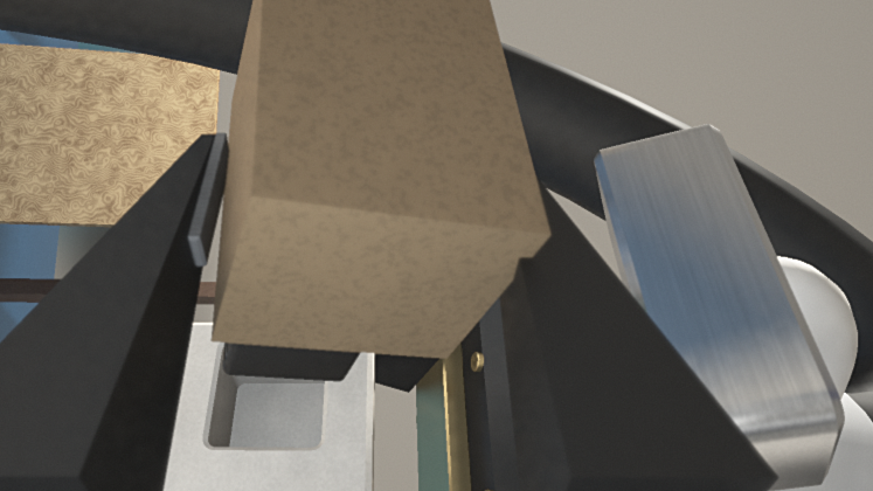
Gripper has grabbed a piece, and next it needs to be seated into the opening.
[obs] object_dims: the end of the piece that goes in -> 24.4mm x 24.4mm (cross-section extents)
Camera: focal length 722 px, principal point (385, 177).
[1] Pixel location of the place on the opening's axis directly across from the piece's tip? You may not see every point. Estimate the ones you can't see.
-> (253, 339)
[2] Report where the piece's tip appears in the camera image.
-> (285, 324)
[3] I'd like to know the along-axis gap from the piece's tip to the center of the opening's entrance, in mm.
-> 25 mm
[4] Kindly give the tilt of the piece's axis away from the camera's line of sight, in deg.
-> 30 degrees
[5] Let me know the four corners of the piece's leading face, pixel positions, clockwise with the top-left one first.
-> (231, 270), (337, 281), (341, 381), (224, 374)
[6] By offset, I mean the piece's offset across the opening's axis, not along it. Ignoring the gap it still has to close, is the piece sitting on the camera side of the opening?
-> No
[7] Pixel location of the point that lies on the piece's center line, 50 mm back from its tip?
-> (349, 174)
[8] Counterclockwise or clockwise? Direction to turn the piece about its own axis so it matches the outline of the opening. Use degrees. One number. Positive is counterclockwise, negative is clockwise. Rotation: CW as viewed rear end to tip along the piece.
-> -4
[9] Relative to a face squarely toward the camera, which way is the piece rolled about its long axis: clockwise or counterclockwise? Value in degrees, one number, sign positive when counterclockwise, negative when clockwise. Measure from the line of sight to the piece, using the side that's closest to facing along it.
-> 20
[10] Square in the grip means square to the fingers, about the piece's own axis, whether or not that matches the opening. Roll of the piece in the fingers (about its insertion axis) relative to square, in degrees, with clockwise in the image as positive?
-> -4°
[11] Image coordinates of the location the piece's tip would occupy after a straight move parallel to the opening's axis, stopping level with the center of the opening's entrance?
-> (296, 377)
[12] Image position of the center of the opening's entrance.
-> (269, 390)
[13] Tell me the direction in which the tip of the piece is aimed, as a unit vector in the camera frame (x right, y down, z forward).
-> [-0.30, 0.61, 0.73]
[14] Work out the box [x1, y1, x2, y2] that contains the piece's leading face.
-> [224, 270, 341, 381]
